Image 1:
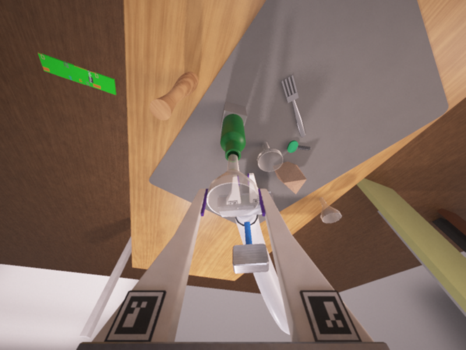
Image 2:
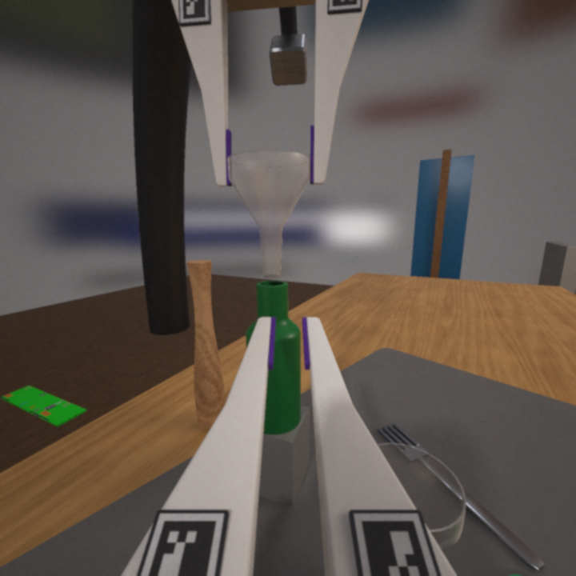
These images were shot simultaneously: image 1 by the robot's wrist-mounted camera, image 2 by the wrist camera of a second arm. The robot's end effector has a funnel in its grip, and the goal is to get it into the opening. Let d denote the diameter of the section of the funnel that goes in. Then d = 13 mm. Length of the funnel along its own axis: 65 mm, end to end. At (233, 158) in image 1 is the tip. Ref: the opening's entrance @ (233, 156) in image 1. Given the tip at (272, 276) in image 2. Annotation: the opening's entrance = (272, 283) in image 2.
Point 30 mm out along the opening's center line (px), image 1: (233, 172)
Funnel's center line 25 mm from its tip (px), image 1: (233, 171)
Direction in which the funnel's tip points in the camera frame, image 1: [0.00, -0.65, 0.76]
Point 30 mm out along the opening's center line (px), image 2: (270, 232)
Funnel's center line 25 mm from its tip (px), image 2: (271, 233)
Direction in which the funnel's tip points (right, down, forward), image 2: [0.01, 0.97, 0.23]
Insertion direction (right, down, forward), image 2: [0.01, 0.97, 0.23]
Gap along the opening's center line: 0.004 m
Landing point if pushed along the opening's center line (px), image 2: (272, 283)
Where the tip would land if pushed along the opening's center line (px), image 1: (233, 156)

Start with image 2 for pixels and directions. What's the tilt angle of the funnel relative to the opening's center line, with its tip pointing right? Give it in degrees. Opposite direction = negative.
0.0
